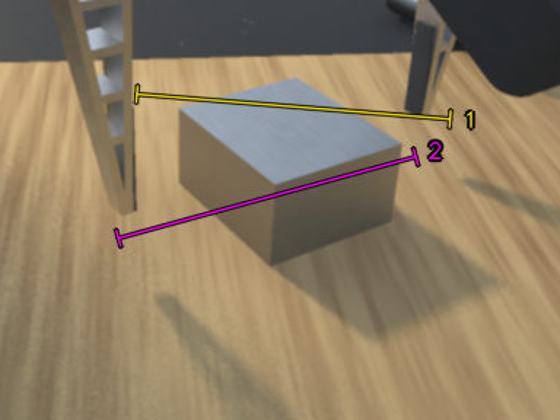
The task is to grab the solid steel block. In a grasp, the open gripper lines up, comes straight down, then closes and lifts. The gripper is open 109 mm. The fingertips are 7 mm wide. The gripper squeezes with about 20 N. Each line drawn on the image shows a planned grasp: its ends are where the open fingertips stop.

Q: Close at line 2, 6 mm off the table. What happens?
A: It's held firmly, and lifts cleanly.
